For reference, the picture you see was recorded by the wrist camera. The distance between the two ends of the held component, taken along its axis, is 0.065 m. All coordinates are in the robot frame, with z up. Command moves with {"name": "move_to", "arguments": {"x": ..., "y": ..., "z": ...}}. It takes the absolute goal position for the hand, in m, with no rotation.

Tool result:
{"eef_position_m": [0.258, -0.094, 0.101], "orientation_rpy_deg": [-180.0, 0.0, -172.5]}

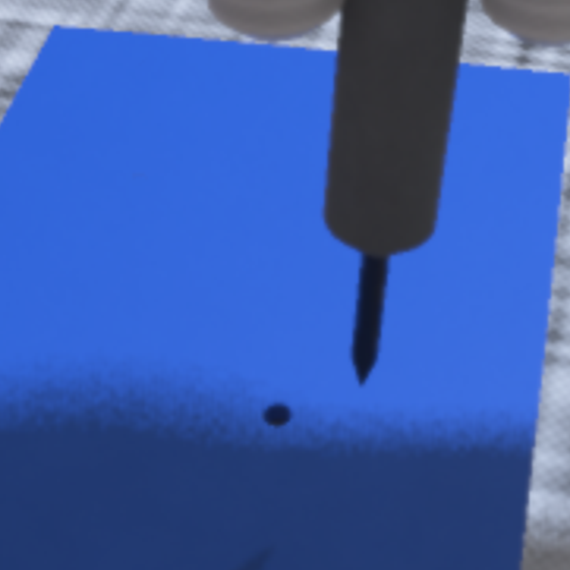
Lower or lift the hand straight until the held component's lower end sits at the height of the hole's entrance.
{"name": "move_to", "arguments": {"x": 0.258, "y": -0.094, "z": 0.090}}
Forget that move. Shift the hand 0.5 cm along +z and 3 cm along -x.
{"name": "move_to", "arguments": {"x": 0.228, "y": -0.094, "z": 0.106}}
